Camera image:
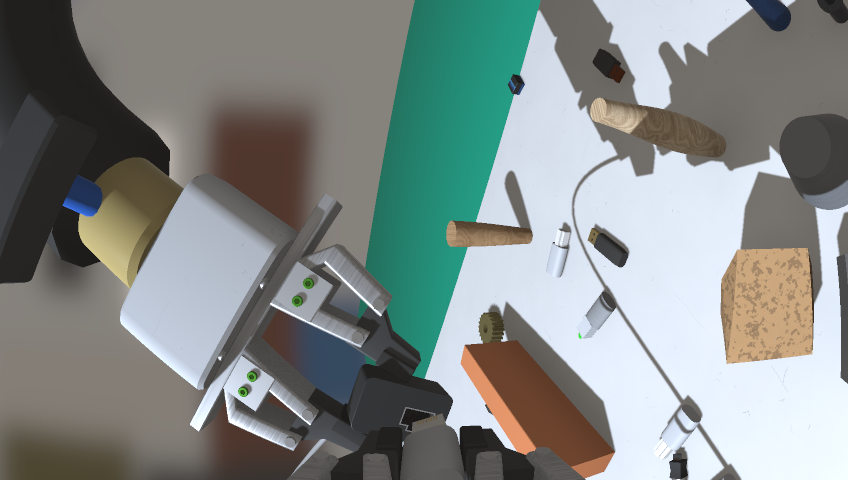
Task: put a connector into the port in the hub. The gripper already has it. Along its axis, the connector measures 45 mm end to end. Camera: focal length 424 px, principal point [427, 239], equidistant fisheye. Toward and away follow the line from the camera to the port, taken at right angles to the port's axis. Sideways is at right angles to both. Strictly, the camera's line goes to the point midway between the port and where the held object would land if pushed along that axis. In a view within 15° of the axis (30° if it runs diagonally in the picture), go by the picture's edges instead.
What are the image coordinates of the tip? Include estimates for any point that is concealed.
[430, 425]

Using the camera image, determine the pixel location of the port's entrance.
[417, 418]

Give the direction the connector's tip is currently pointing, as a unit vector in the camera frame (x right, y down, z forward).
[-0.01, 0.02, 1.00]

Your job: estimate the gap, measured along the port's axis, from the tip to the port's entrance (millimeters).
9.3

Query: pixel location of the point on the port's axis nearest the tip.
[423, 429]

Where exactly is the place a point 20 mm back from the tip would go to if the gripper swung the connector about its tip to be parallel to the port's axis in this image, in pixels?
[447, 450]

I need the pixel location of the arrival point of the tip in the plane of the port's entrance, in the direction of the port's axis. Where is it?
[423, 415]

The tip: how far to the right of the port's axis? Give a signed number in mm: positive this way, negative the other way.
+2.8

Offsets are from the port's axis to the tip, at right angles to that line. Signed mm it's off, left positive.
-2.8 mm

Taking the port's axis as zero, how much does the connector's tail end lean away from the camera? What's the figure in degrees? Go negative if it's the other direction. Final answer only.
-10

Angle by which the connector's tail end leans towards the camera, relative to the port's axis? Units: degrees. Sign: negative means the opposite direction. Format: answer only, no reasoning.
+10

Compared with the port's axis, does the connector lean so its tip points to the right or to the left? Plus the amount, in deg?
12° right

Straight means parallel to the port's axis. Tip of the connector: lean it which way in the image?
Left

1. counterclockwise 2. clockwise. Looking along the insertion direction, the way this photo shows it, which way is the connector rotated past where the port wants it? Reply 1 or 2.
1

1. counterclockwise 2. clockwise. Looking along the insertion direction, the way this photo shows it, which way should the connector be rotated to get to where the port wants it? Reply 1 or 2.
2
